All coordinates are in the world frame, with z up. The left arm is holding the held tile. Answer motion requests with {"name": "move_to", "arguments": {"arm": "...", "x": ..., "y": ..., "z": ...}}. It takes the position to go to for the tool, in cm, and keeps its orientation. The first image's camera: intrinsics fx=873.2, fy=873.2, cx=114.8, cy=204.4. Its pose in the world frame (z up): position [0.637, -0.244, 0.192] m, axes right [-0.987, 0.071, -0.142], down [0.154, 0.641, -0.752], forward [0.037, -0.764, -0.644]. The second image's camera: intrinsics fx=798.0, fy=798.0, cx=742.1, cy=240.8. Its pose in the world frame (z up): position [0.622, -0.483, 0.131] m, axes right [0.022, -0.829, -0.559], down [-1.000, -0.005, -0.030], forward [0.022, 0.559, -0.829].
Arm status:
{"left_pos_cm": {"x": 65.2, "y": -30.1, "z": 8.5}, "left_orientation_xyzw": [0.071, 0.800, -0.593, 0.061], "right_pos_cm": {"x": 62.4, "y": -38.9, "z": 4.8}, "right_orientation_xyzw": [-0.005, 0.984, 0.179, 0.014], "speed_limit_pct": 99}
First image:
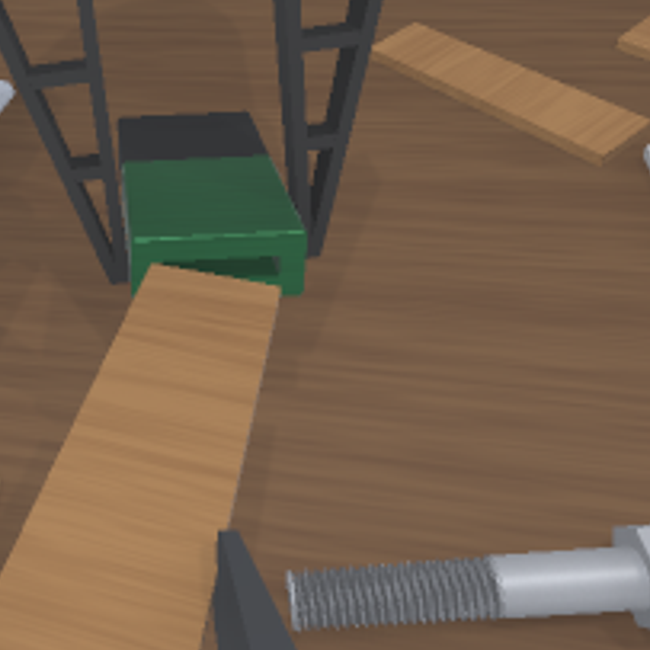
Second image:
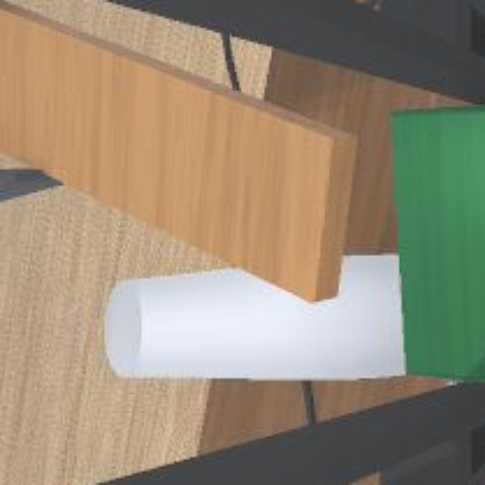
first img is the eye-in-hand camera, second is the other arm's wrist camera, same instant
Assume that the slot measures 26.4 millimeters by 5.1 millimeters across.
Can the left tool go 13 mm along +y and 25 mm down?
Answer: {"name": "move_to", "arguments": {"arm": "left", "x": 65.2, "y": -28.8, "z": 6.0}}
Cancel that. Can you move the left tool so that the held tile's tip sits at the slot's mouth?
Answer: {"name": "move_to", "arguments": {"arm": "left", "x": 65.0, "y": -31.4, "z": 7.6}}
